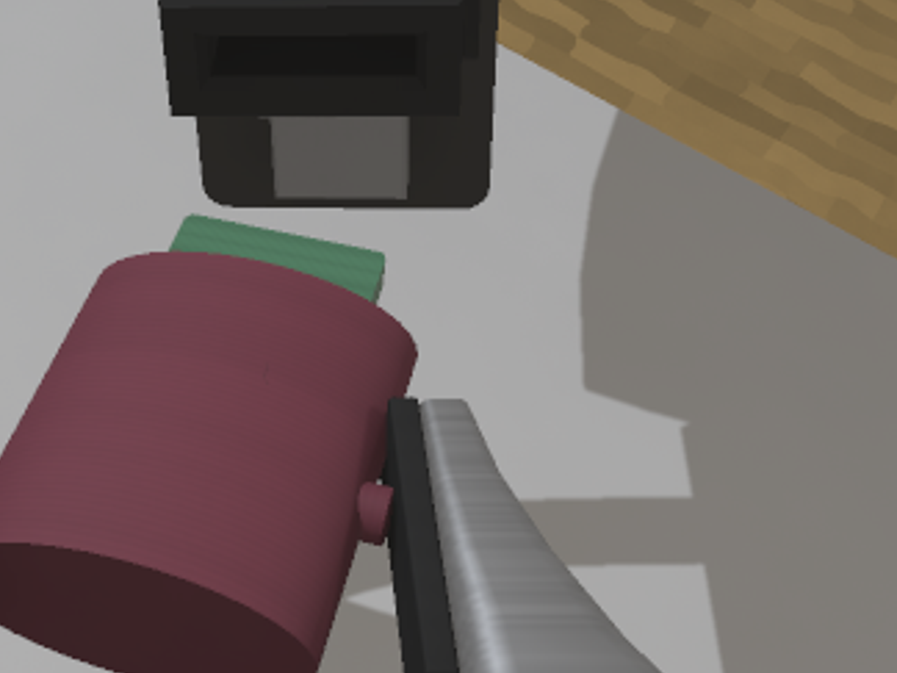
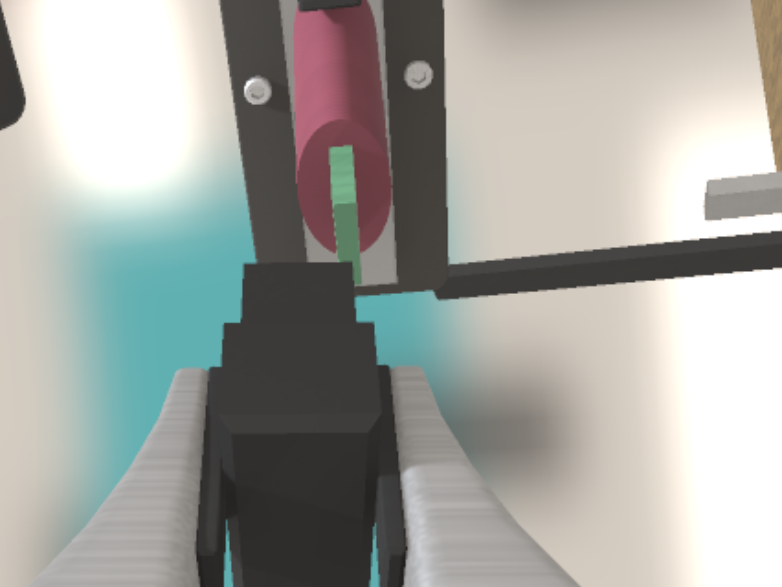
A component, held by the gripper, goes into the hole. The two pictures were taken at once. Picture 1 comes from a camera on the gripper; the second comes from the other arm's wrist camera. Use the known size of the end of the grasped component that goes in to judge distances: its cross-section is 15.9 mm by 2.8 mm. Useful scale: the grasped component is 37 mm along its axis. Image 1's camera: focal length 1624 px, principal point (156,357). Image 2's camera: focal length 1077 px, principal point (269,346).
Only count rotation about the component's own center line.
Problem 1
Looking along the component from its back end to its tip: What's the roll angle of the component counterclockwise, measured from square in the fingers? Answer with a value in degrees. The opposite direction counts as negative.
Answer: 0.1
